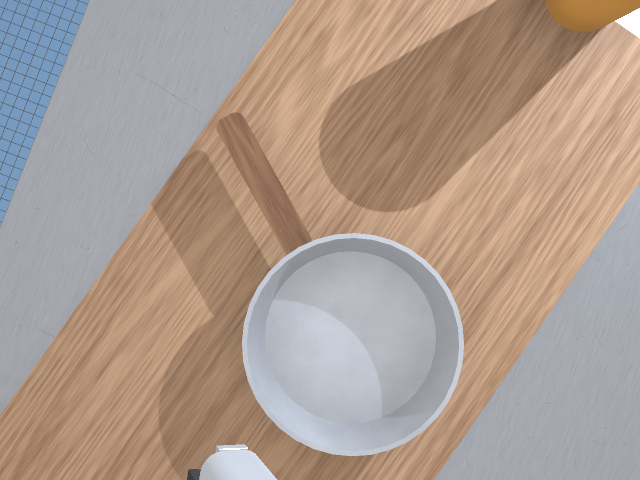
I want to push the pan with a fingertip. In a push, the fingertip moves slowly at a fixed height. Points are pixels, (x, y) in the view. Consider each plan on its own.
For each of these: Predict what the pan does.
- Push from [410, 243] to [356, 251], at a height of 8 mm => It slides, and turns counterclockwise by about 20° (seen from above).
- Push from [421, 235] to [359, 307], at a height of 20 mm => It slides along with almost no turn.
